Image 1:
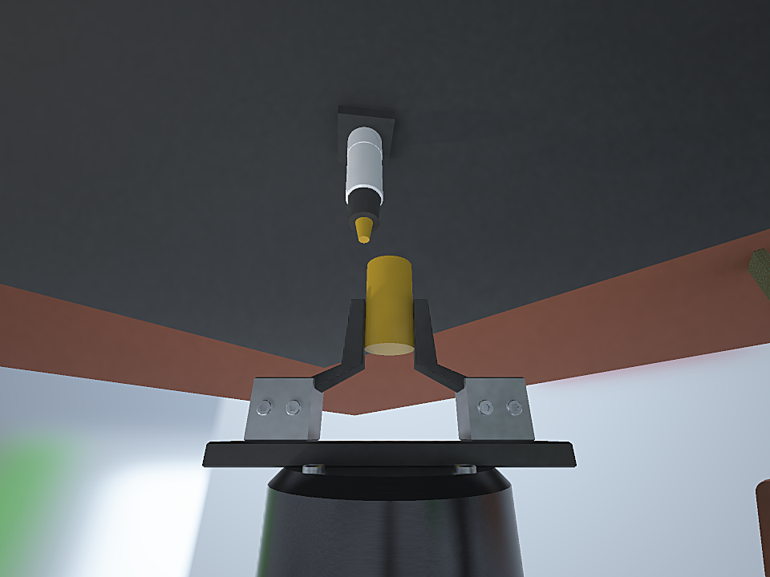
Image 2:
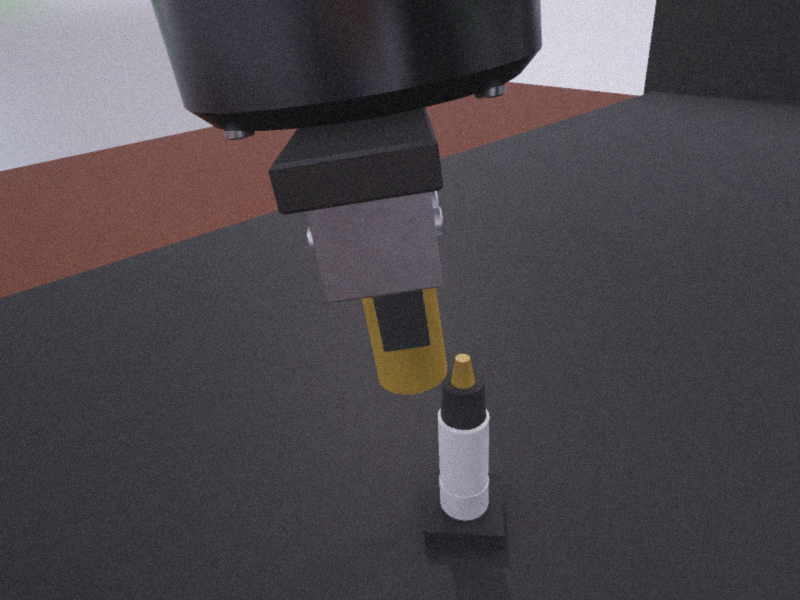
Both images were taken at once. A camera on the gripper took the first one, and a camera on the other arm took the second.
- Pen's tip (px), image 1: (363, 239)
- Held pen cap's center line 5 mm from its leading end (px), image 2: (409, 356)
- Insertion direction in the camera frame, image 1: [-0.03, -0.87, 0.49]
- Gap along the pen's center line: 2.4 mm
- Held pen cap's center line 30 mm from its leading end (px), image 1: (389, 346)
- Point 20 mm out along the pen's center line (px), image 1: (363, 291)
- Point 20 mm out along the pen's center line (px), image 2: (462, 287)
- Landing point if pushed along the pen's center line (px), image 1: (389, 260)

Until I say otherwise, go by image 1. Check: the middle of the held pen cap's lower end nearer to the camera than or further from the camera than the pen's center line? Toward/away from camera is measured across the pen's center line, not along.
Further

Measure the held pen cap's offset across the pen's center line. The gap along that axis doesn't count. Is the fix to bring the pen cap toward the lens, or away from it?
Toward the lens, 12.5 mm.
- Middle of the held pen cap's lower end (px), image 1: (389, 266)

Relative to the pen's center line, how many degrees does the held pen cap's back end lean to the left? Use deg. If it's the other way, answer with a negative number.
2

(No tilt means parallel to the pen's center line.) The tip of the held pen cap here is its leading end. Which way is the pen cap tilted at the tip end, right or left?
Right
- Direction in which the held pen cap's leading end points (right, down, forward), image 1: [0.00, -0.91, 0.41]

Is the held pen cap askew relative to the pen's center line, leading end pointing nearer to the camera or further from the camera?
Nearer
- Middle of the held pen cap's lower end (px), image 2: (413, 373)
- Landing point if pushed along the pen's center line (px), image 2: (413, 382)
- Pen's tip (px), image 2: (462, 358)

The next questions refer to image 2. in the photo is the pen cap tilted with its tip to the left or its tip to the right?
right
